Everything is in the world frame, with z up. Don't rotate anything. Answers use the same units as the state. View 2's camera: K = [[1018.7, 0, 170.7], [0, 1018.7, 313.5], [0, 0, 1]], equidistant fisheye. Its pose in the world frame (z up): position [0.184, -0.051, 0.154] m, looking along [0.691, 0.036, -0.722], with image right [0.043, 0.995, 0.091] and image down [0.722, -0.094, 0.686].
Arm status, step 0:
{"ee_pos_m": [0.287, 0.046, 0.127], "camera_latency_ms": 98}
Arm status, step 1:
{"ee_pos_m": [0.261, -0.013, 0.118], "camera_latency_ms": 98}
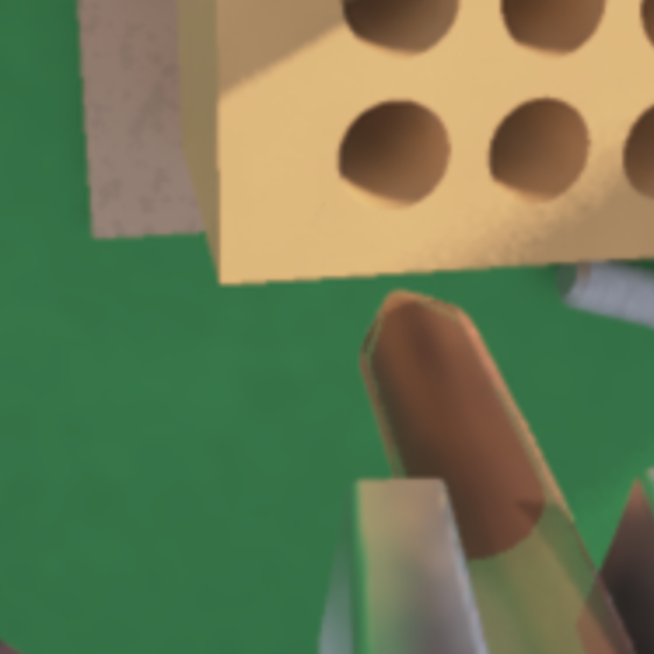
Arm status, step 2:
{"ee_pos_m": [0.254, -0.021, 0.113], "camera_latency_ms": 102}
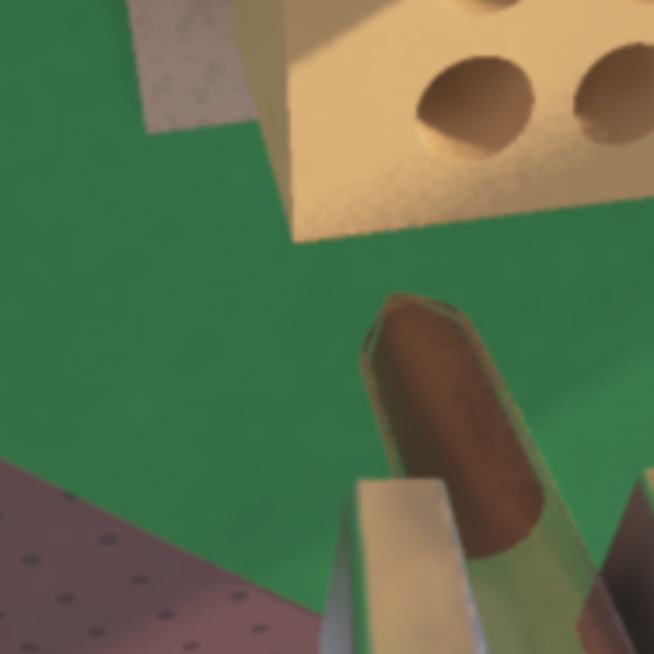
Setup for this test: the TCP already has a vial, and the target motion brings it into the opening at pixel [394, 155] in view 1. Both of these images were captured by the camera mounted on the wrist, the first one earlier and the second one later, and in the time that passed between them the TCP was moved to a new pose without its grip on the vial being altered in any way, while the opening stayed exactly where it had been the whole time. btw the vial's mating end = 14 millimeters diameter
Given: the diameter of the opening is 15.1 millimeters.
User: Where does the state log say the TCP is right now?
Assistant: [0.254, -0.021, 0.113]
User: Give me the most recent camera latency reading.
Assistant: 102 ms
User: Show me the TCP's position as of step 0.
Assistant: [0.287, 0.046, 0.127]
